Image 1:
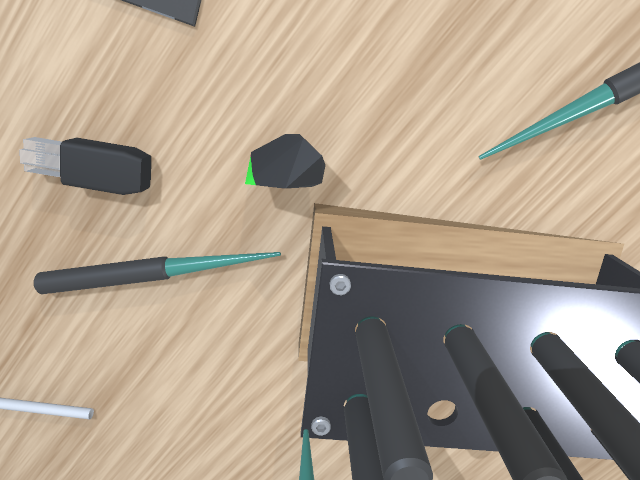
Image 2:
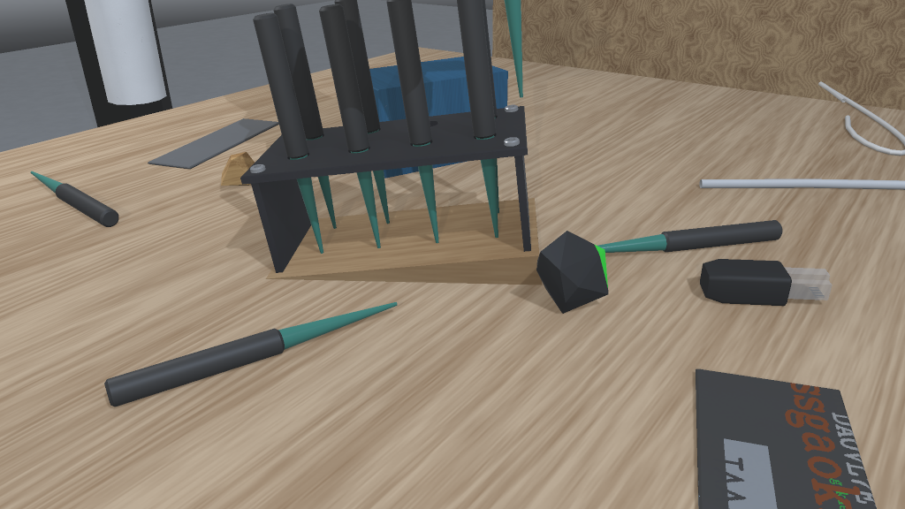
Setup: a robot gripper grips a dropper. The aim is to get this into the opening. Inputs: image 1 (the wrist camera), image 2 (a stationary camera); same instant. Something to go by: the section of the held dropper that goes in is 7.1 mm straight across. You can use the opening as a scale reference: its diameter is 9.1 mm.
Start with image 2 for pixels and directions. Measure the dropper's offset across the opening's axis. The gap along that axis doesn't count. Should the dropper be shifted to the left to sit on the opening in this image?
Yes
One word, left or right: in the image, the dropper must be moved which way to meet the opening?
left
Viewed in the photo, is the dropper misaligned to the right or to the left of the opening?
Right
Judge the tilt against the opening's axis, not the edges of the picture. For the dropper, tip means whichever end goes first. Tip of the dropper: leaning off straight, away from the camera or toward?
Away
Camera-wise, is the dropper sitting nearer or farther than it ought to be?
farther
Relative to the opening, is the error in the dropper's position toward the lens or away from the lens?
Away from the lens
